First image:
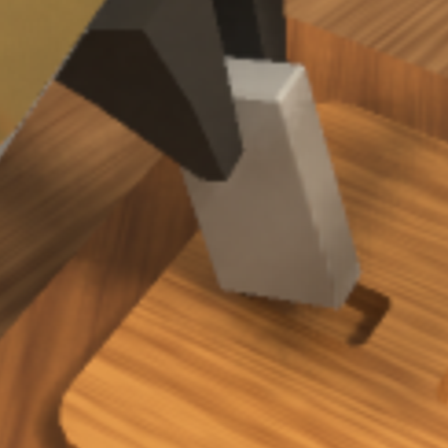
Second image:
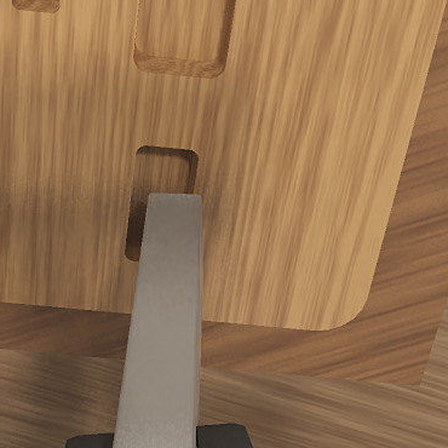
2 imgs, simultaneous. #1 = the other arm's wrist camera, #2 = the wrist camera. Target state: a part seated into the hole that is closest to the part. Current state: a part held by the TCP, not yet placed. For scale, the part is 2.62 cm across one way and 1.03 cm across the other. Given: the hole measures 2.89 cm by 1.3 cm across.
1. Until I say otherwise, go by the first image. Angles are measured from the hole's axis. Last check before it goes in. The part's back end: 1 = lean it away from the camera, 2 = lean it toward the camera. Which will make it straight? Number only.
2
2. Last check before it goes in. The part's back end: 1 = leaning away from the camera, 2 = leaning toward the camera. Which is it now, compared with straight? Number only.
1
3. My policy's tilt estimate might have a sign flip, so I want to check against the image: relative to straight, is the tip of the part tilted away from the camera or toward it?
The tip is tilted toward the camera.
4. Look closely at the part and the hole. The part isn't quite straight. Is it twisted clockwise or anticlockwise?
anticlockwise
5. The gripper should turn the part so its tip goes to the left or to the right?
So the tip goes to the left.
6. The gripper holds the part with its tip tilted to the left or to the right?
The tip is tilted to the right.
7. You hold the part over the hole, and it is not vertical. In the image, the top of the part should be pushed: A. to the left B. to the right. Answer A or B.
B
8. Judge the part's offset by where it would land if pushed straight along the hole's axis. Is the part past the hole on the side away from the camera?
No
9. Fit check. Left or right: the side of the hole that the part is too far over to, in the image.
Left
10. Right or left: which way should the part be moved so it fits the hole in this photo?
right
